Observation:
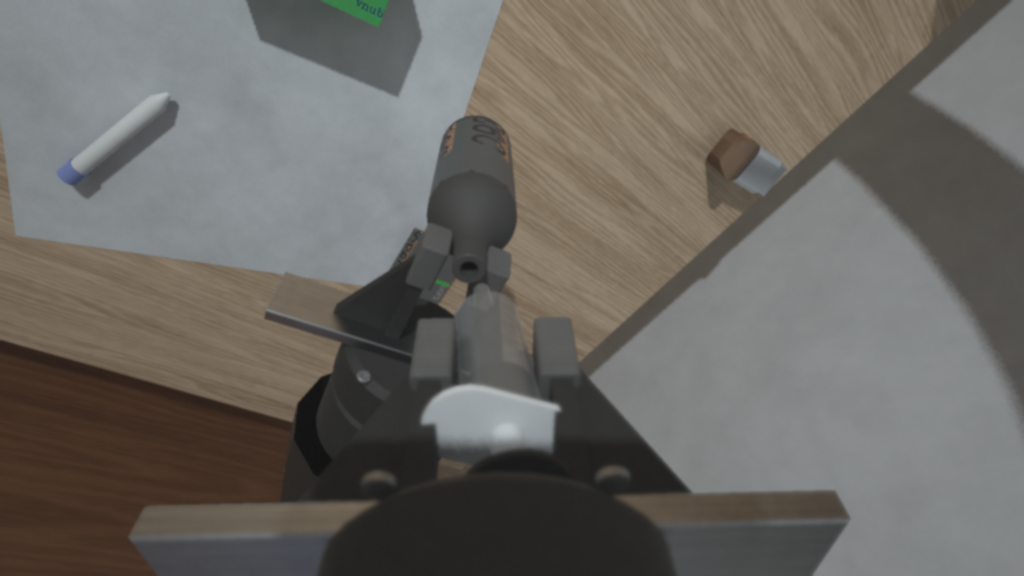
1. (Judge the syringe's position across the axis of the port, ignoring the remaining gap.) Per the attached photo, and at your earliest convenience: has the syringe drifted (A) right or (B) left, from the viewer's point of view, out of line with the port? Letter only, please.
A
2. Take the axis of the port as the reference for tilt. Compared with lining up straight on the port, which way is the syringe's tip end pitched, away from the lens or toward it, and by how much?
Away from the lens, 4°
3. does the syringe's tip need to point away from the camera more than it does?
no
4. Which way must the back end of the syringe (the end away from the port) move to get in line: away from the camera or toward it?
Away from the camera
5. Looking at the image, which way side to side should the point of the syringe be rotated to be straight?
Right
